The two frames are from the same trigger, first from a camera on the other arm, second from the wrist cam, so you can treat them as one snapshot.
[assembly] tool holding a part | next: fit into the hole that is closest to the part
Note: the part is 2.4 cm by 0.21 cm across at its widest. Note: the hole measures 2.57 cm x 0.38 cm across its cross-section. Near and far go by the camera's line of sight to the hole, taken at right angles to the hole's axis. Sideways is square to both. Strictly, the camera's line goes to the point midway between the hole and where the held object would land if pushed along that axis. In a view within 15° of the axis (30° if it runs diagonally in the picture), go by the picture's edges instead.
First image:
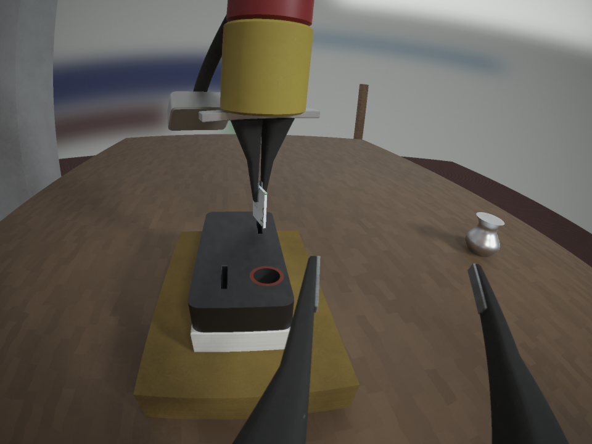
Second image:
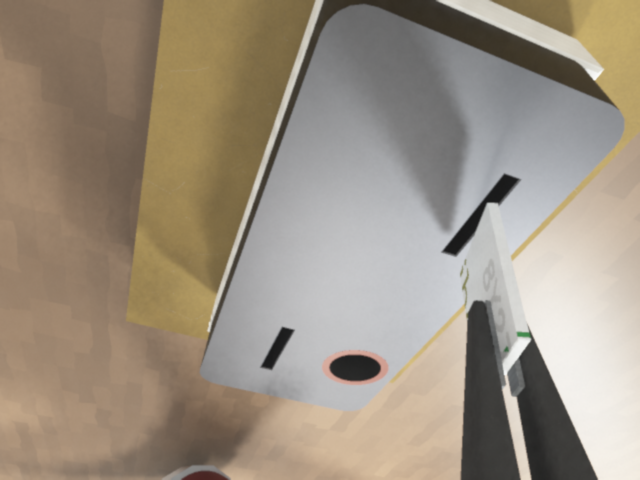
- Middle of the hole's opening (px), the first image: (259, 226)
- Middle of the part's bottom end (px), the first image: (258, 221)
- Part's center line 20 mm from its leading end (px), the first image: (259, 200)
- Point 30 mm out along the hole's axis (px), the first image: (260, 194)
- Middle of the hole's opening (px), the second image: (478, 218)
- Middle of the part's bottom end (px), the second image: (476, 240)
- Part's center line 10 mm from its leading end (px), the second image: (483, 275)
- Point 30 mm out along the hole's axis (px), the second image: (510, 324)
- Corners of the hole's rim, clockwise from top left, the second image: (504, 174), (519, 180), (455, 256), (442, 251)
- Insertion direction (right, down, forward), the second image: [0.04, -0.70, 0.72]
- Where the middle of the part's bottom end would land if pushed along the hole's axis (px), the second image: (472, 223)
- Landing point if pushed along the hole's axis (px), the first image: (258, 227)

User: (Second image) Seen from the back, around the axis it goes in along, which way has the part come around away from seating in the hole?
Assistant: Counterclockwise

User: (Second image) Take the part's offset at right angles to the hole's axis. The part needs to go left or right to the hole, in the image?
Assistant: Right

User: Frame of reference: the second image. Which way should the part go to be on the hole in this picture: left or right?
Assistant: right

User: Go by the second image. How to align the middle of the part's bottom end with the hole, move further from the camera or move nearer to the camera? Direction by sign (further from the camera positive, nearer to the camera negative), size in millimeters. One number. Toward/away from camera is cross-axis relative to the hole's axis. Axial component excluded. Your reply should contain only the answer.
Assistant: -1

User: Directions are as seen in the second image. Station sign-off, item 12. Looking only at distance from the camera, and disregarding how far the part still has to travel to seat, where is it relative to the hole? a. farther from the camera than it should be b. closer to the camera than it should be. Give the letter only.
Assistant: a

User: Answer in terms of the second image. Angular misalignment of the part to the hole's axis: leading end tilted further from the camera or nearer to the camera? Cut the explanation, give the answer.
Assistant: Nearer

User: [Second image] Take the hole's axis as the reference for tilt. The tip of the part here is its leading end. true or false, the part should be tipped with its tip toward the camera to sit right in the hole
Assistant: false
